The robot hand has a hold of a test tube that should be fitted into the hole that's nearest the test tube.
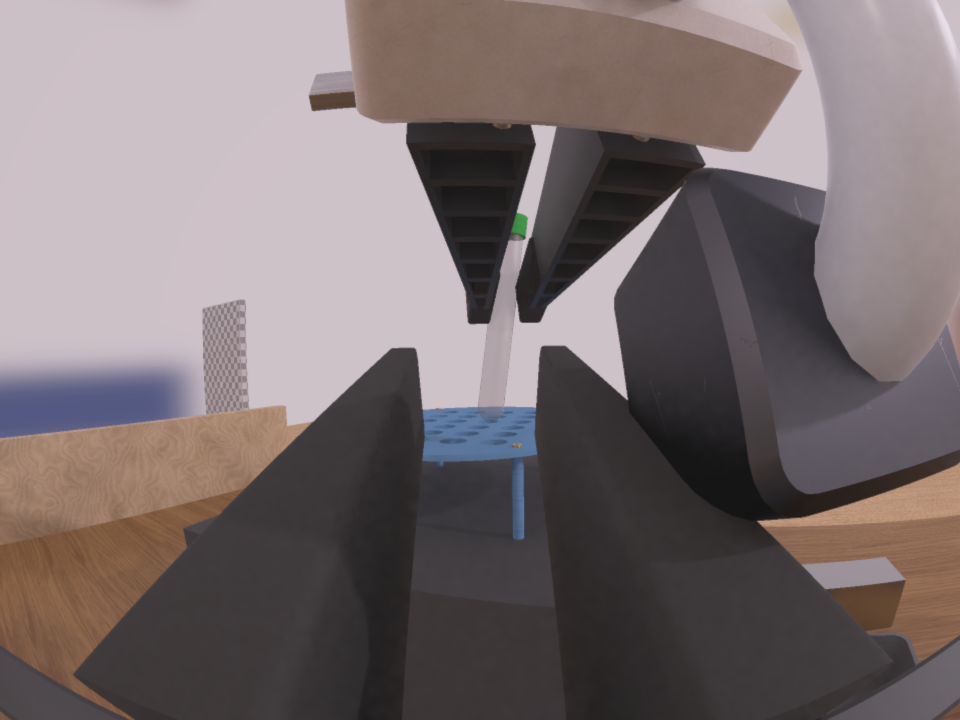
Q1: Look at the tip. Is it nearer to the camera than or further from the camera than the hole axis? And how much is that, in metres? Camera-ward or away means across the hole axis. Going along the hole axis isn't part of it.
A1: Can't tell exactly from this view: somewhere between 0.0020 m nearer and 0.0080 m further. I'd look again from closer, or from another side.

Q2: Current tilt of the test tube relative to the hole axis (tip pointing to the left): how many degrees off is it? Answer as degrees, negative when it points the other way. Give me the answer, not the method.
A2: 9

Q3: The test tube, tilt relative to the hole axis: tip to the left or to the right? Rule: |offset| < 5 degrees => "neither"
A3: Left

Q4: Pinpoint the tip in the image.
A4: [489, 420]

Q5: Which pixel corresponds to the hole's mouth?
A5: [493, 442]

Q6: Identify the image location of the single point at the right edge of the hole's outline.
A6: [507, 441]

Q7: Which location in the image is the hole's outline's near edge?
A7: [493, 445]

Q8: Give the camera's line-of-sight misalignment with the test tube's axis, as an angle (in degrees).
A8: 82 degrees

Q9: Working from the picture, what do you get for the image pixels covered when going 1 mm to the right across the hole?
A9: 2.2

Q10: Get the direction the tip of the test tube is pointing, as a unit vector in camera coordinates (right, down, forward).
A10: [-0.12, 0.99, 0.00]

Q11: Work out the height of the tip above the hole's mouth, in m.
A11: 0.0099 m

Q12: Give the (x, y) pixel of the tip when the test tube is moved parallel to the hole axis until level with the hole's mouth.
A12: [489, 442]

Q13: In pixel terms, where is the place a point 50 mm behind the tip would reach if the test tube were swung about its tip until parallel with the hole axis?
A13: [485, 309]
